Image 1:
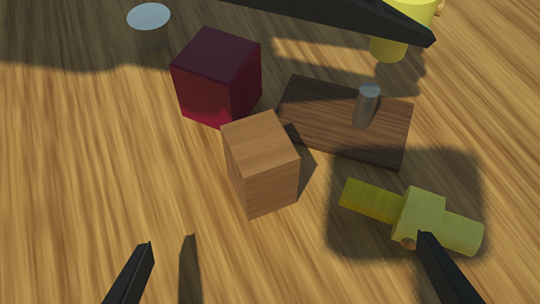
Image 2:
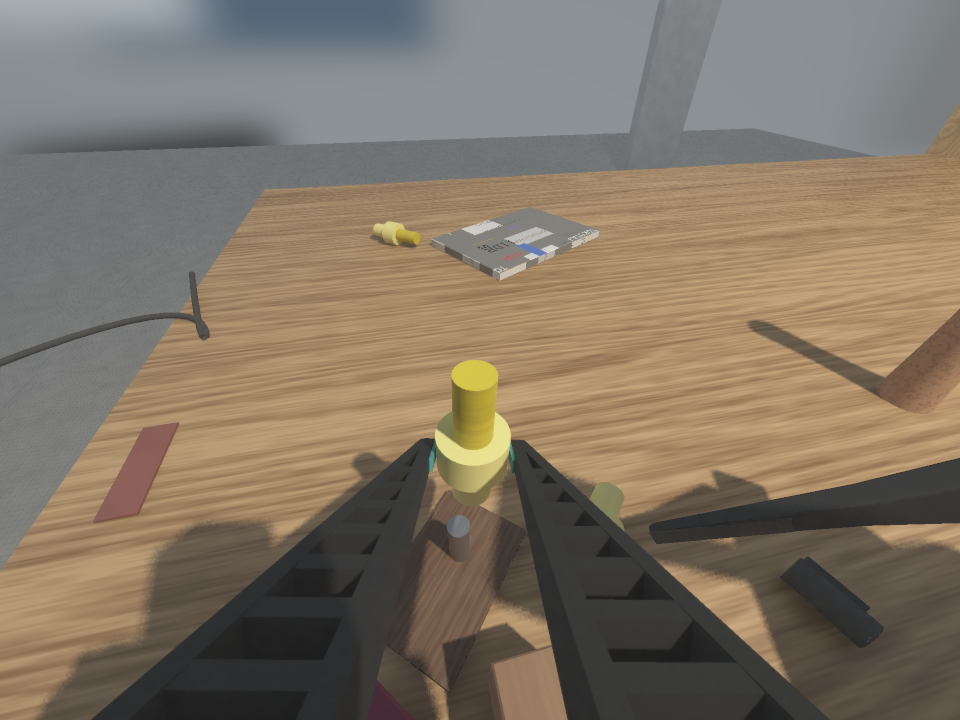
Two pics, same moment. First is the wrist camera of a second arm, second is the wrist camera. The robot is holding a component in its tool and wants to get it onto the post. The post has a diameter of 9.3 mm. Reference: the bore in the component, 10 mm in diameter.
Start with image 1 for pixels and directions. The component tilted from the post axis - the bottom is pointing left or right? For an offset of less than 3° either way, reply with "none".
none
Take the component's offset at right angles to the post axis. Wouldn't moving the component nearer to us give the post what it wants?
No
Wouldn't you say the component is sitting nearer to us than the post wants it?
Yes
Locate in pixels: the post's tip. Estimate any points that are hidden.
[369, 89]
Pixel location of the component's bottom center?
[386, 50]
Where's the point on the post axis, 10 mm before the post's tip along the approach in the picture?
[374, 73]
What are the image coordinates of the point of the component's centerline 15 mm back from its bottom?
[397, 19]
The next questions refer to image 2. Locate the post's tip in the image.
[458, 525]
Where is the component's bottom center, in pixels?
[471, 488]
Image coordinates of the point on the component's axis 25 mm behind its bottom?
[472, 443]
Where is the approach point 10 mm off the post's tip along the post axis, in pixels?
[457, 513]
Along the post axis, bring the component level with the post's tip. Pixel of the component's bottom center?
[471, 526]
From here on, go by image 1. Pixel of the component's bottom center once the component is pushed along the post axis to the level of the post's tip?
[372, 98]
